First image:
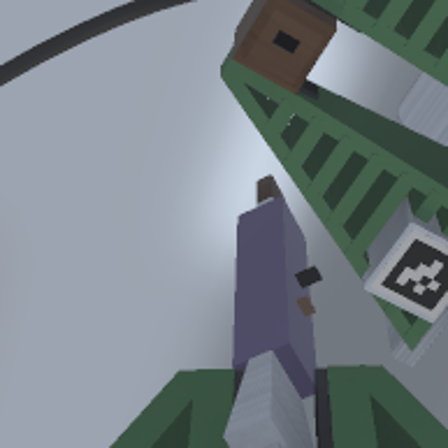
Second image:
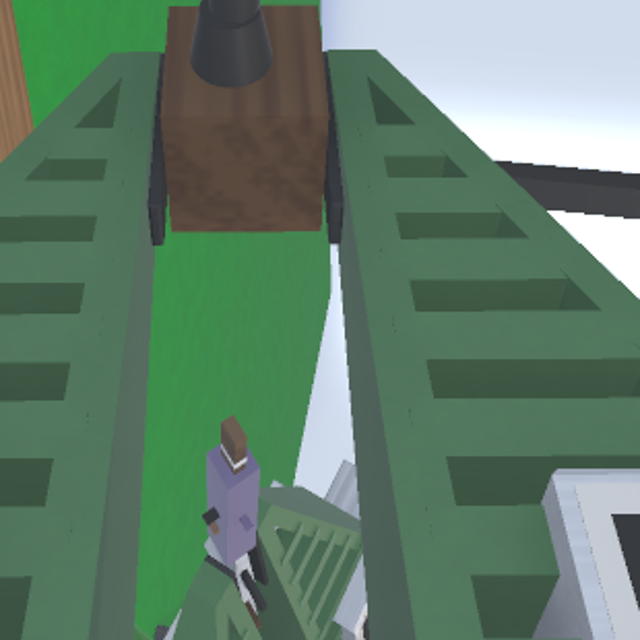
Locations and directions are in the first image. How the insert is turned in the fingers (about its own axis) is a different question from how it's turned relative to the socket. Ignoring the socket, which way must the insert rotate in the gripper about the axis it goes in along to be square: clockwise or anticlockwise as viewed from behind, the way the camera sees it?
clockwise

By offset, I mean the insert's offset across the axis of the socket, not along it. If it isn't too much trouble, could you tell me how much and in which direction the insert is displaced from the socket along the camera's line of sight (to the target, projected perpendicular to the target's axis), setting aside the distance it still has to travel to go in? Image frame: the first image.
2.3 mm toward the camera

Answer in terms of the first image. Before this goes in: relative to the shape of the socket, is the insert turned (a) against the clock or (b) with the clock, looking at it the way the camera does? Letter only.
b

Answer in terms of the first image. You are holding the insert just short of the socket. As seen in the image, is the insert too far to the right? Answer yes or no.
No
